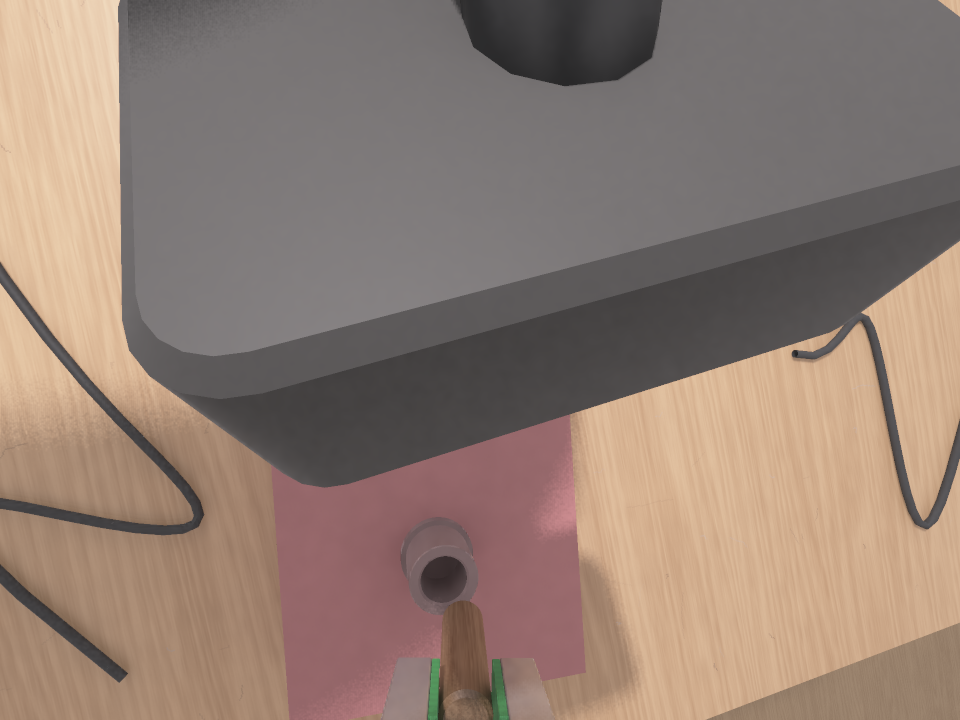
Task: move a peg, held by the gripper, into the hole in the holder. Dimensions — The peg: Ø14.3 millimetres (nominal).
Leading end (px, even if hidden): (462, 618)
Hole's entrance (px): (444, 580)
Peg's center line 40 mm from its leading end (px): (465, 696)
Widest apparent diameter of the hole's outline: 49 px
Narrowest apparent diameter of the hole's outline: 44 px
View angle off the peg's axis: 28 degrees
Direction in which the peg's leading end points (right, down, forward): [-0.04, 0.00, 1.00]
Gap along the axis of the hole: 6.0 mm
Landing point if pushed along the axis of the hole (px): (459, 610)

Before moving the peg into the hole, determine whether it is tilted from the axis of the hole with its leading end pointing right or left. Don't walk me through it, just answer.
Right

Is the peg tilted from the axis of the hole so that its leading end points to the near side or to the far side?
Far side

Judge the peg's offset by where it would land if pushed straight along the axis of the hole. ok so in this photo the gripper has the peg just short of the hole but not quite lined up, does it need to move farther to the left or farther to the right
farther to the left

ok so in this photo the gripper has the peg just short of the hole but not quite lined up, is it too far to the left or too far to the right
too far to the right

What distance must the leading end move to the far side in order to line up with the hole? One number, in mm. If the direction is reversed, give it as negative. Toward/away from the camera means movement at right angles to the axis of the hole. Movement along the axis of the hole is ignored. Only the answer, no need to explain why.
-12.6

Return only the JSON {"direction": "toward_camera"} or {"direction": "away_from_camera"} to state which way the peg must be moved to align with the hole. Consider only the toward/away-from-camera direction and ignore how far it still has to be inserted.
{"direction": "toward_camera"}
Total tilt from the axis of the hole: 8 degrees
